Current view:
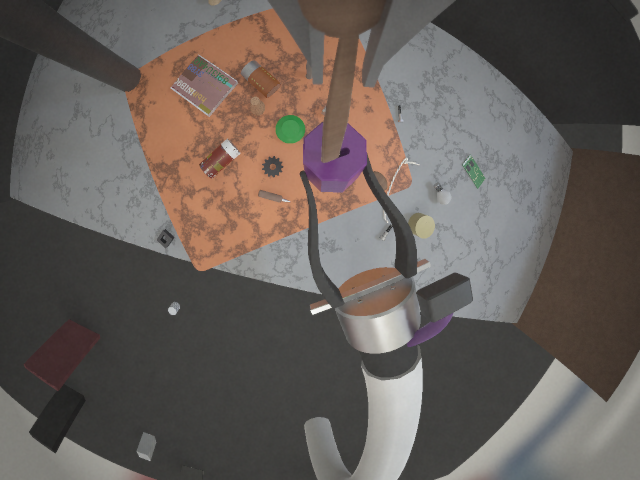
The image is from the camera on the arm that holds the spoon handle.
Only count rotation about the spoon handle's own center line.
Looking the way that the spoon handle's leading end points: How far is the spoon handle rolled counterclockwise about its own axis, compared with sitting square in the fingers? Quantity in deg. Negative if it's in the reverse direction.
24
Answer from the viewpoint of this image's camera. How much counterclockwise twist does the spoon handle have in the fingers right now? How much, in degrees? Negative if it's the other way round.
24
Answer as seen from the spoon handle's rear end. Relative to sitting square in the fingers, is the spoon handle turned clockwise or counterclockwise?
counterclockwise
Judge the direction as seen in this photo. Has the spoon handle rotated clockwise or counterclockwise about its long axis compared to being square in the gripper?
counterclockwise
